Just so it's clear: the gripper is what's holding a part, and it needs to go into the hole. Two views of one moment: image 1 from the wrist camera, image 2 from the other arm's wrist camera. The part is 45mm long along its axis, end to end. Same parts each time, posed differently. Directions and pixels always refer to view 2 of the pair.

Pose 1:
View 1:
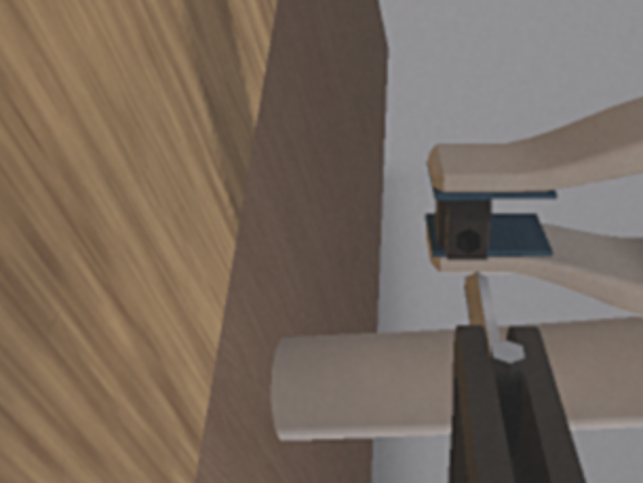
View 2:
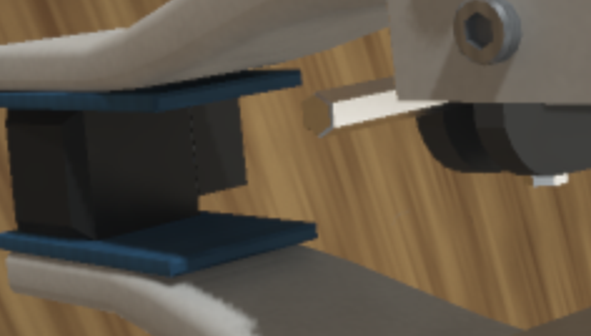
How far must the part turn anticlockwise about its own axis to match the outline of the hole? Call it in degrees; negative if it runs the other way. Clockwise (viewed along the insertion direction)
0
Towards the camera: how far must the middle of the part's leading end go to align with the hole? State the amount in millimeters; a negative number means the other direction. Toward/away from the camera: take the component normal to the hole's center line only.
0.0
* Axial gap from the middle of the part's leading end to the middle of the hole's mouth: 15.8 mm

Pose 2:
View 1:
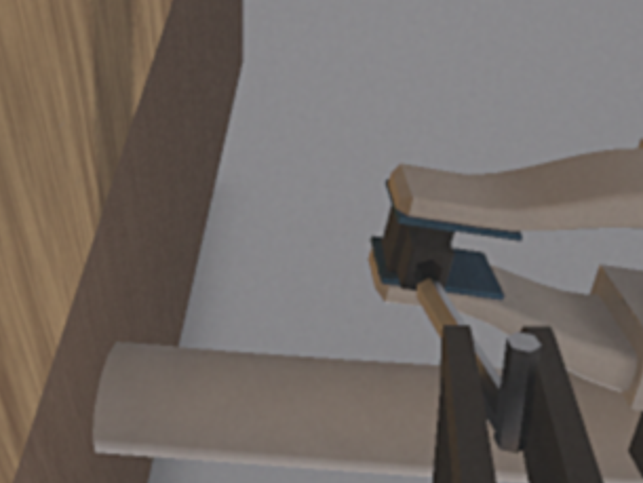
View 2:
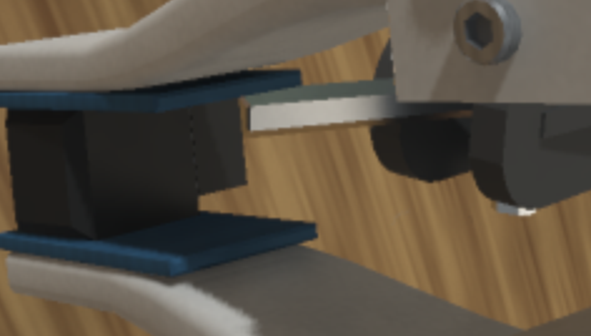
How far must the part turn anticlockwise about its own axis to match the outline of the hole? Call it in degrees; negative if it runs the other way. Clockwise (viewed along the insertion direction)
-8
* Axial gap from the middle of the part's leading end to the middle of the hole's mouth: 3.4 mm

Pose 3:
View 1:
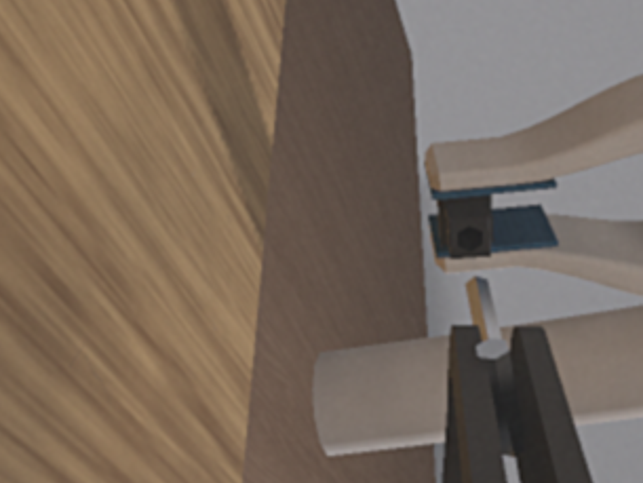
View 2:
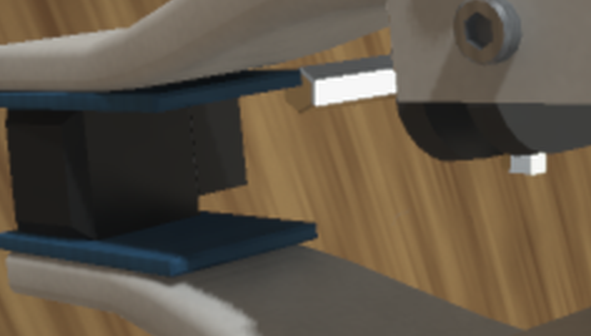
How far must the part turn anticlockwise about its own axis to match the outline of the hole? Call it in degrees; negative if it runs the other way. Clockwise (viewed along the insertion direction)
-7
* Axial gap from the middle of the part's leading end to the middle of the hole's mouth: 13.3 mm

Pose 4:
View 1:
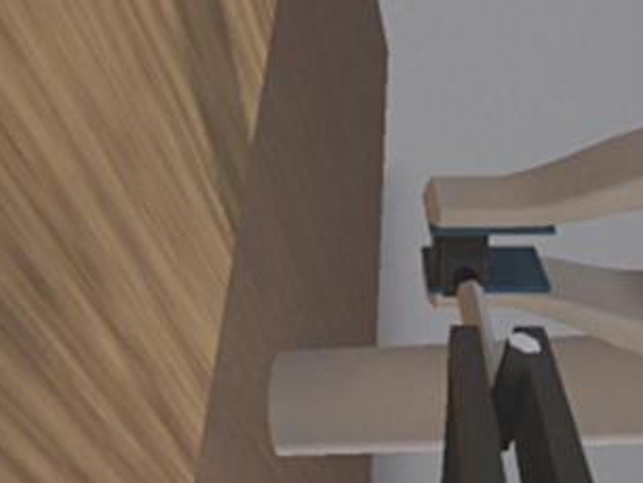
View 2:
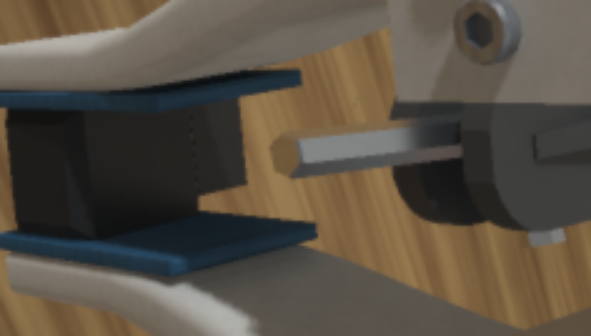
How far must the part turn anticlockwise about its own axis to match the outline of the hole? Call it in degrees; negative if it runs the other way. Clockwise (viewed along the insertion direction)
13
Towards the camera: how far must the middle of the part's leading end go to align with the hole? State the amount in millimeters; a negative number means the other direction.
0.9
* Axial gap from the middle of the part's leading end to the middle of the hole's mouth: 10.4 mm

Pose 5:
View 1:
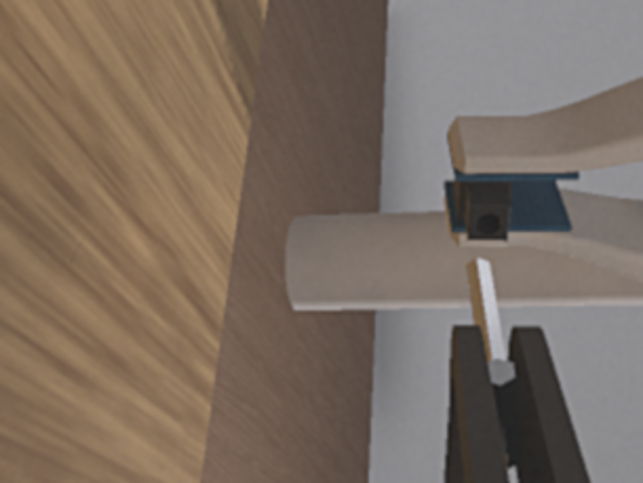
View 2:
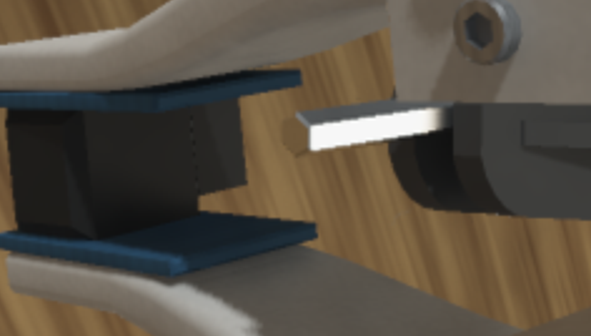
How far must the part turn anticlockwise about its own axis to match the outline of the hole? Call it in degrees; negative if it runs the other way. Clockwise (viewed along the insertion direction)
-8
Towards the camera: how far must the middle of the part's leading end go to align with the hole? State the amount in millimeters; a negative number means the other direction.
4.5
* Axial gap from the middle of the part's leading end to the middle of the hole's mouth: 16.5 mm
